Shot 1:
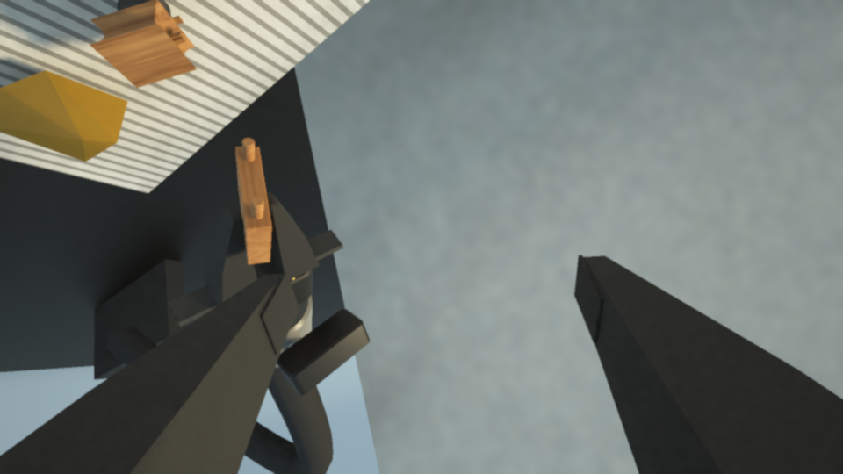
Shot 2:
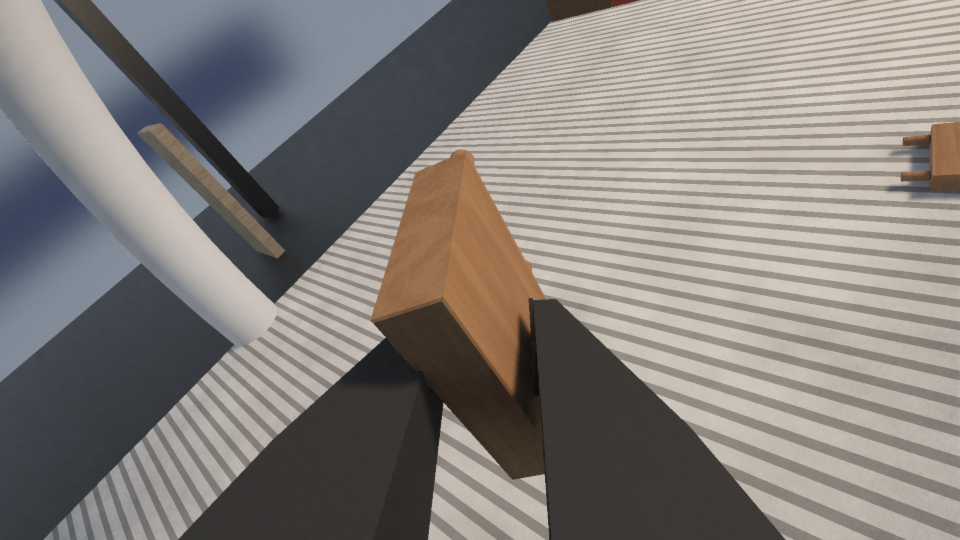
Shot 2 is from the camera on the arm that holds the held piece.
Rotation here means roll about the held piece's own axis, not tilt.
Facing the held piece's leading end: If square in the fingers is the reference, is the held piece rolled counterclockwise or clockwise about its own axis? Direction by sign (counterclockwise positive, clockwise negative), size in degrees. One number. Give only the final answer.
-20
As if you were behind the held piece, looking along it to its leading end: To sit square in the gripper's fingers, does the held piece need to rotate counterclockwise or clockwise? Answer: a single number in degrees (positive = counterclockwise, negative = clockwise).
-20
